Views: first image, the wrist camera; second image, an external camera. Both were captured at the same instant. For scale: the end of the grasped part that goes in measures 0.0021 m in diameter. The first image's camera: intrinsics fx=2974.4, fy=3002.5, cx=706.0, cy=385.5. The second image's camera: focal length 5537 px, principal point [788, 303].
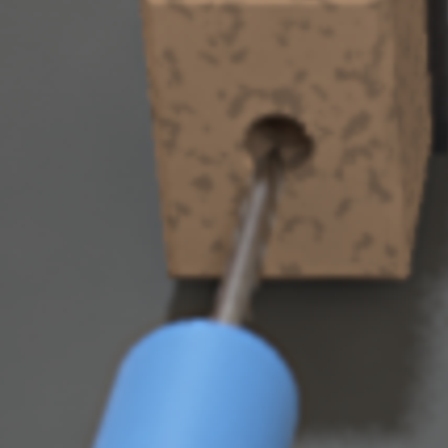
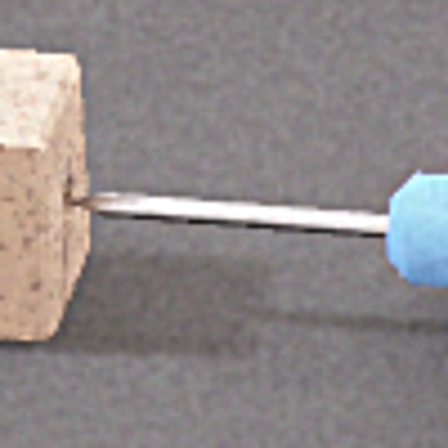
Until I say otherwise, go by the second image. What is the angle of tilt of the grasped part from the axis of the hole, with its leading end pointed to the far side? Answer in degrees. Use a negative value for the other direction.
0
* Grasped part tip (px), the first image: [276, 148]
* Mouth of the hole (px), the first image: [277, 147]
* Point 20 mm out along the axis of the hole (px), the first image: [235, 298]
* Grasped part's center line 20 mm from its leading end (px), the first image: [234, 299]
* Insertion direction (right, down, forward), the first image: [0.00, -0.51, 0.86]
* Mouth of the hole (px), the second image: [68, 201]
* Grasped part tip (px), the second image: [70, 201]
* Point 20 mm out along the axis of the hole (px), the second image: [286, 218]
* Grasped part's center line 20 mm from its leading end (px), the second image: [288, 218]
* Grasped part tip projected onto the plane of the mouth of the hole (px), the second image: [68, 201]
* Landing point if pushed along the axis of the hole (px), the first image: [276, 147]
